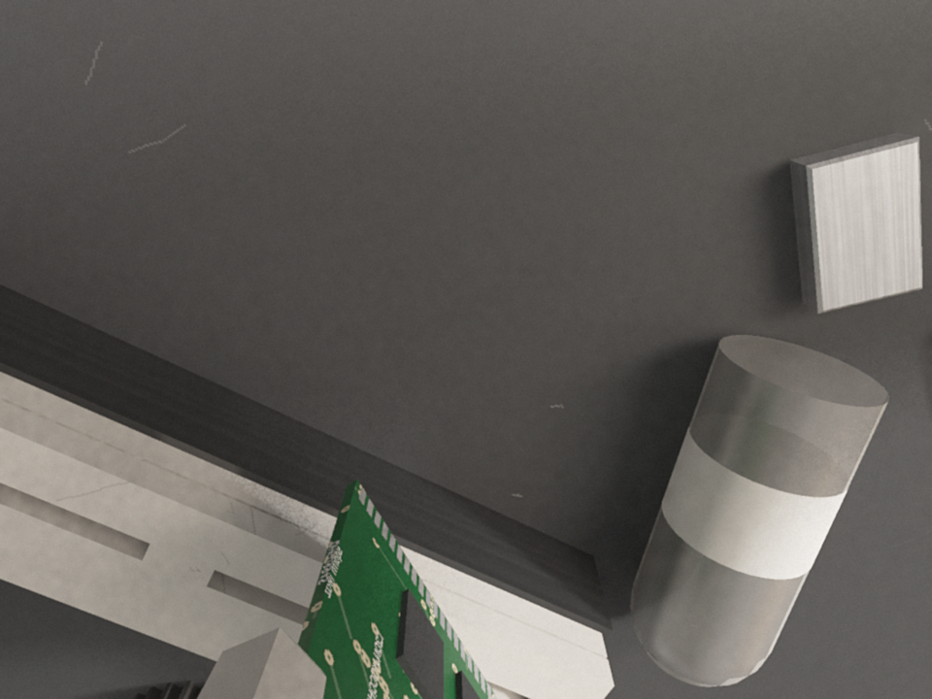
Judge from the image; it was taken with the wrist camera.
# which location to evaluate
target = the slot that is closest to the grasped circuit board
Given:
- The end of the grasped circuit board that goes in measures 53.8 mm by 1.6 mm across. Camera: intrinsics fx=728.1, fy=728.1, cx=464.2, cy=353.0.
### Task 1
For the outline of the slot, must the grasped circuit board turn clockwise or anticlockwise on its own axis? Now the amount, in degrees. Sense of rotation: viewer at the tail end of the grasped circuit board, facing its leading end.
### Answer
Anticlockwise, 32 degrees
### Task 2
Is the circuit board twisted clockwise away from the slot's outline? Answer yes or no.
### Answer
Yes
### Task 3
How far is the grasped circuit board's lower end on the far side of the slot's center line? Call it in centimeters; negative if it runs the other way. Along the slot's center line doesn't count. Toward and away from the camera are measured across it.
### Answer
-0.78
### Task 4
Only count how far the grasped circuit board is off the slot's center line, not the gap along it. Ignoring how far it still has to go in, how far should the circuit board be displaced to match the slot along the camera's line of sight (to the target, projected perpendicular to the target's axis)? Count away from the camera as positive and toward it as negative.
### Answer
+7.8 mm
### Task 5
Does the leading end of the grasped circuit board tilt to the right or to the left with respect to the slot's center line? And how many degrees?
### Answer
Left, 1 degree
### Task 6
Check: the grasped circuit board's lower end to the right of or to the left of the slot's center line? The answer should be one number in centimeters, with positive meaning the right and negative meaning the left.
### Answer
1.01
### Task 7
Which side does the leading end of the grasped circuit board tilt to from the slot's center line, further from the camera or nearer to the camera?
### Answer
Further
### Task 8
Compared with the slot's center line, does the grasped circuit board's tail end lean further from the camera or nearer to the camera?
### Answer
Nearer
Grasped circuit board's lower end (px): [447, 629]
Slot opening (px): [379, 646]
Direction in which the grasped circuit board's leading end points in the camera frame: [-0.03, -0.22, 0.97]
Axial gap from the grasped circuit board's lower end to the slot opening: 0.37 cm
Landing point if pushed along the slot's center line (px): [448, 611]
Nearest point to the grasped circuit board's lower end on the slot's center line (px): [377, 665]
